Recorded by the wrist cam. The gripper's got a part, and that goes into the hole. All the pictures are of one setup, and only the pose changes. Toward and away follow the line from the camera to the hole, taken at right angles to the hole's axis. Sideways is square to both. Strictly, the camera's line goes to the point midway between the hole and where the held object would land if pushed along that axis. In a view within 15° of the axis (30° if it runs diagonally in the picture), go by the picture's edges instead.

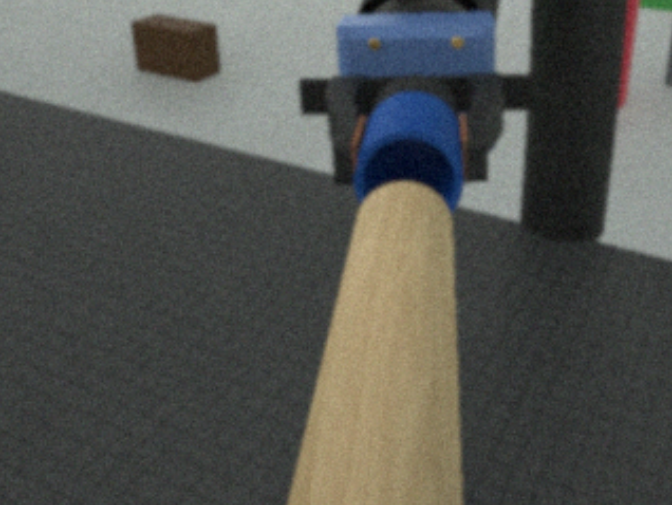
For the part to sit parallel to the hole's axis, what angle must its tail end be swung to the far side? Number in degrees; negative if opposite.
0
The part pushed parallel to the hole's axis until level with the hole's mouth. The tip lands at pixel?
(408, 182)
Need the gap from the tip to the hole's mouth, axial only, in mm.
29 mm

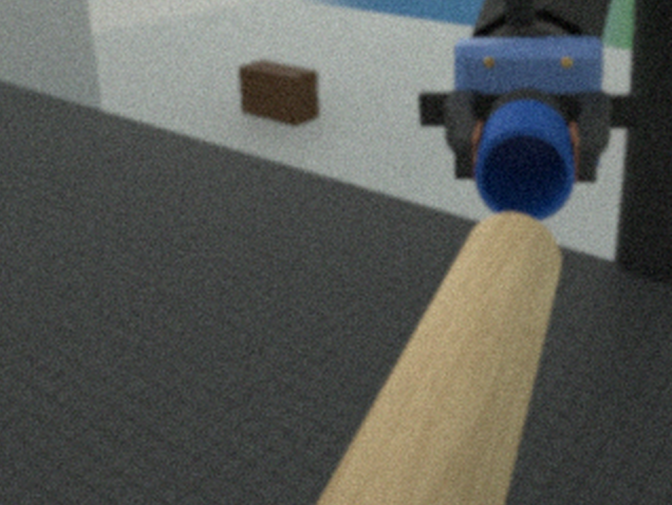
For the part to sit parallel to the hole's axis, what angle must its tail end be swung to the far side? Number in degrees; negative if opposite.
0
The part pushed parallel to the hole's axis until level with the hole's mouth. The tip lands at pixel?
(517, 190)
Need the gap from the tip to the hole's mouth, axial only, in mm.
53 mm

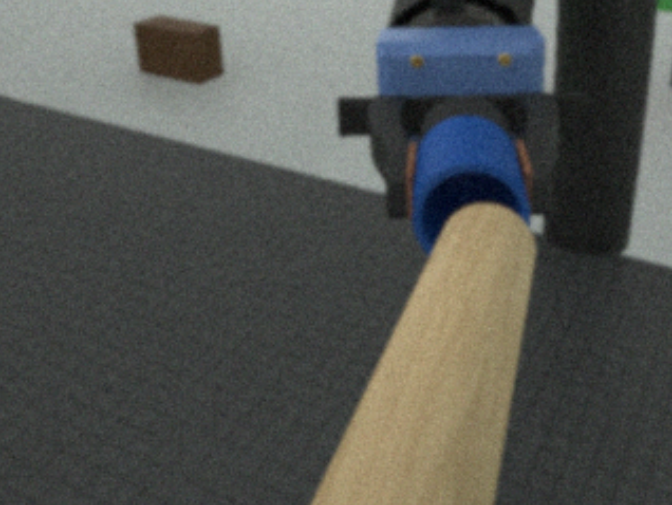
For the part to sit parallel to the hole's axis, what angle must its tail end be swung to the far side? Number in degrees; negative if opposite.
4
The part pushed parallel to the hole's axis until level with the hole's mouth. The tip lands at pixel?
(484, 227)
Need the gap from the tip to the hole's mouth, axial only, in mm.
12 mm

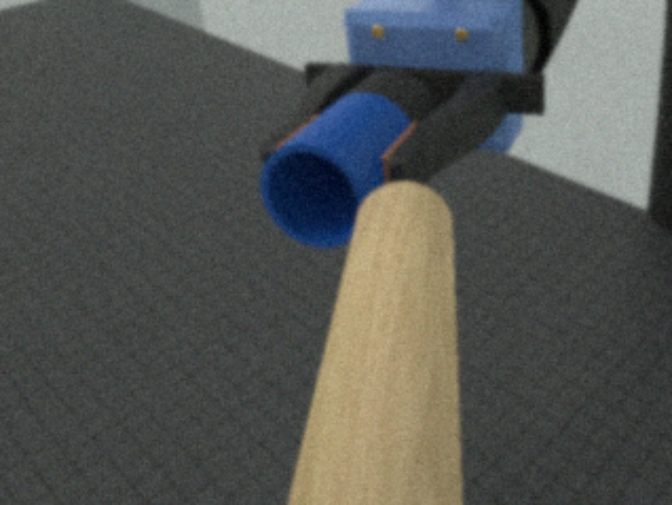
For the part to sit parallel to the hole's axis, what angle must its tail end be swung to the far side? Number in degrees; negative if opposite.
15
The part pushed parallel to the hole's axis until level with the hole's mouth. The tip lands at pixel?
(413, 213)
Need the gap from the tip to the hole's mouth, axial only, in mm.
7 mm

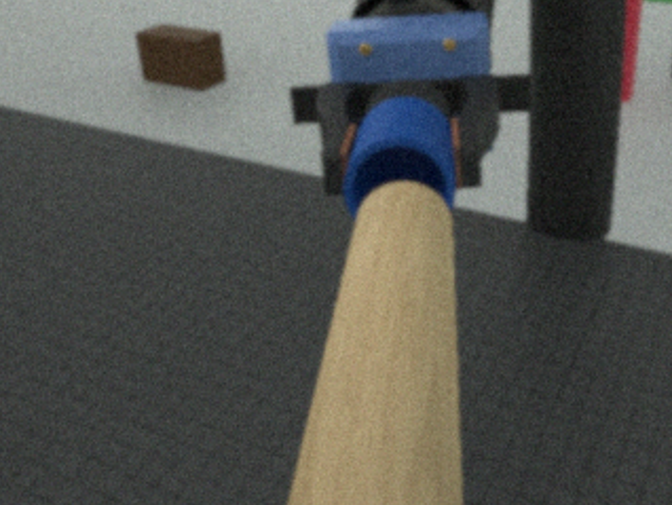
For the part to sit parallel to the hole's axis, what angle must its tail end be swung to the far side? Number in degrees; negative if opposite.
0
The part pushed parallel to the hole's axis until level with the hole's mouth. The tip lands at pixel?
(408, 189)
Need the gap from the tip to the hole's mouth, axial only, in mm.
23 mm

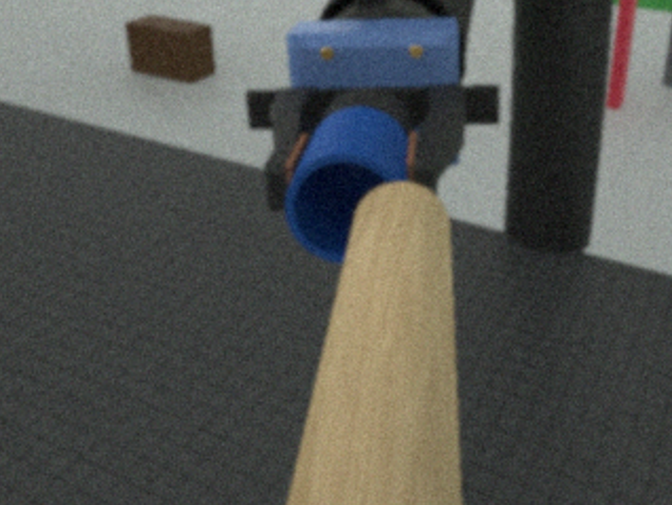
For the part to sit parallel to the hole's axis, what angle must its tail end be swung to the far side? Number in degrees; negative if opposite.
0
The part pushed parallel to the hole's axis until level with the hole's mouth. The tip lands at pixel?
(403, 213)
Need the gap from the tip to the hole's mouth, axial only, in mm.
7 mm
